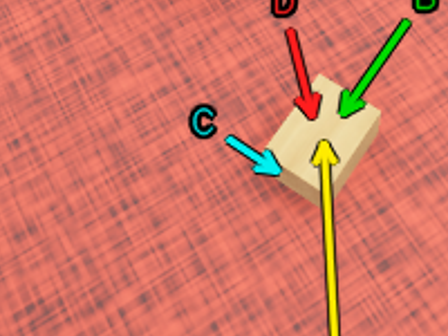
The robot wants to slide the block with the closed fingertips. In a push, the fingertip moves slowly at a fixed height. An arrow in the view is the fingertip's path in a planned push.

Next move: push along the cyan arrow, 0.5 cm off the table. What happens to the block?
It slides, and turns counterclockwise by about 30° (seen from above).
